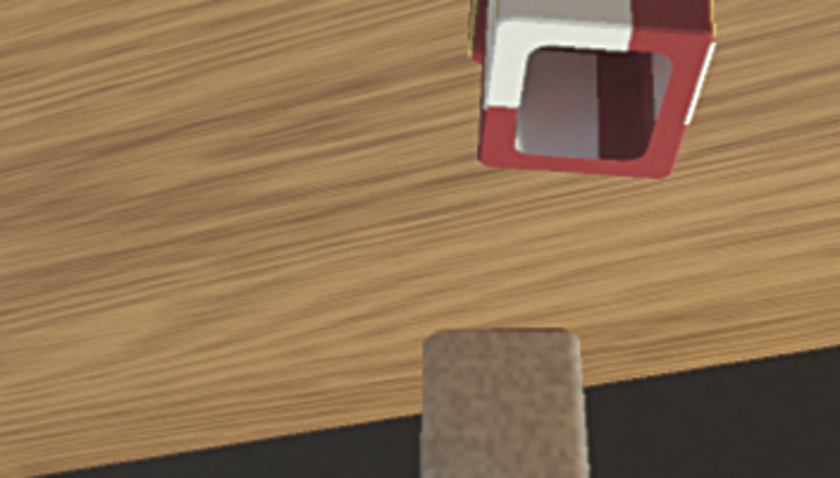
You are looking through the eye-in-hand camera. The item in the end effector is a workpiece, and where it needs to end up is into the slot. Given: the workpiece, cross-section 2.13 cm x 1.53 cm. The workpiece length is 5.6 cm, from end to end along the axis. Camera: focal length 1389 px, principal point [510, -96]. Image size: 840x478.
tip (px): [498, 370]
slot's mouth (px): [589, 105]
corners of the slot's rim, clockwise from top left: [528, 42], [676, 53], [644, 162], [510, 153]
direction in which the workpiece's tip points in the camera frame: [-0.03, -0.74, 0.67]
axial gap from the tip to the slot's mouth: 30.7 mm
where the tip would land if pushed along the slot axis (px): [506, 117]
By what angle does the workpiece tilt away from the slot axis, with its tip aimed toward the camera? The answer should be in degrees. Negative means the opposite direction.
0.6
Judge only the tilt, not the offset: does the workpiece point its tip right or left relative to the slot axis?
left
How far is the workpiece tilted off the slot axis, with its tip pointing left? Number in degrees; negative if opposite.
3.4
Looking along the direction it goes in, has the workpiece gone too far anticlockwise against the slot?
Yes
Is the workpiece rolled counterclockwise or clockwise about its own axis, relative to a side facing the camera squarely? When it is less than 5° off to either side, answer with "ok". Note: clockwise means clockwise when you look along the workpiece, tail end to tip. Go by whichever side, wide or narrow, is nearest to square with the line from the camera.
ok
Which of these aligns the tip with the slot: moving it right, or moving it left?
right
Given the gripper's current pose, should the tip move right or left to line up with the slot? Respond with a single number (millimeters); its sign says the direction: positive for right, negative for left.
9.6
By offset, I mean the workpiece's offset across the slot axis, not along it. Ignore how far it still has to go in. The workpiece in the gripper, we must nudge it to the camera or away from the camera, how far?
To the camera, 2.7 mm.
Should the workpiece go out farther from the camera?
No
